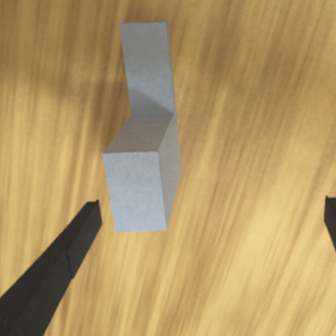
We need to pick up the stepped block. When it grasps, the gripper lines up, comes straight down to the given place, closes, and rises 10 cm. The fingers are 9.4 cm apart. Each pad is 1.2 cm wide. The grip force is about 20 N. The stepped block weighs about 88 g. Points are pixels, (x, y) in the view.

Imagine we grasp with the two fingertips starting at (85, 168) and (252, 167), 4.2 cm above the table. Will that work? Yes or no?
Yes
